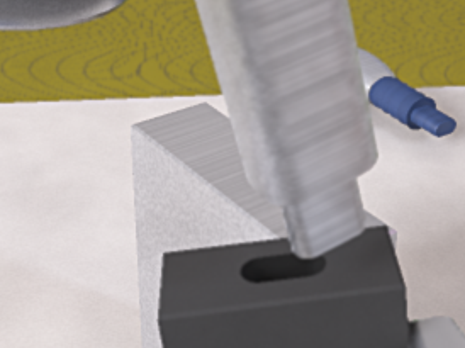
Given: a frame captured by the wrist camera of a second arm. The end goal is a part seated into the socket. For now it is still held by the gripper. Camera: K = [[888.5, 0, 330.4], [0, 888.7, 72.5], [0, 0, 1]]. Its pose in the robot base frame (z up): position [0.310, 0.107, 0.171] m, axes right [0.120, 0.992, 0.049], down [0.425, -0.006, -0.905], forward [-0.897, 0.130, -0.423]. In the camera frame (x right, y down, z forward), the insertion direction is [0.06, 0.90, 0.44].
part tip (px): (330, 237)
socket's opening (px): (283, 266)
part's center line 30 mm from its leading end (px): (284, 48)
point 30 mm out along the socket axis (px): (264, 86)
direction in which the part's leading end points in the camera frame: [0.19, 0.86, 0.47]
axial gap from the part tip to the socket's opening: 8.4 mm
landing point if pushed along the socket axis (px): (334, 285)
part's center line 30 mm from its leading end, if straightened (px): (315, 40)

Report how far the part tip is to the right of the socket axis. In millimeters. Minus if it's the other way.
7.1

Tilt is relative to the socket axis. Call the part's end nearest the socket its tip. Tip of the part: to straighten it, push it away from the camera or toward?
Toward

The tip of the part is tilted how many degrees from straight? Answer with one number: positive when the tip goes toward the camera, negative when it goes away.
-2°

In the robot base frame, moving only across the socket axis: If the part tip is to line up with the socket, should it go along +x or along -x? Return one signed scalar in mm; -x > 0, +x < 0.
5.7

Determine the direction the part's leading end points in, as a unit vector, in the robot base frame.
[-0.03, 0.24, -0.97]

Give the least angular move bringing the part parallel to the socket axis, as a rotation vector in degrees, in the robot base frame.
[-8, -2, 0]

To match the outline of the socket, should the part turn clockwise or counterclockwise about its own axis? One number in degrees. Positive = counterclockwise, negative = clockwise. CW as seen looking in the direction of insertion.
-22

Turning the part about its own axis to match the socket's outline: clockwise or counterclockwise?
clockwise

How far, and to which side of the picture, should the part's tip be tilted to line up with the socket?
8° to the left

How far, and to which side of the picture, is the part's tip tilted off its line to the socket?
8° to the right

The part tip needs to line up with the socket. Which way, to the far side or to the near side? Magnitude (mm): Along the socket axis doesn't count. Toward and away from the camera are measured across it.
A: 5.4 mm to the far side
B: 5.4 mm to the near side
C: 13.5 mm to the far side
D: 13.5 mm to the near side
A

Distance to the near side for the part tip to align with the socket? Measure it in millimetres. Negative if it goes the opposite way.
-5.4
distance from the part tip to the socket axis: 8.9 mm
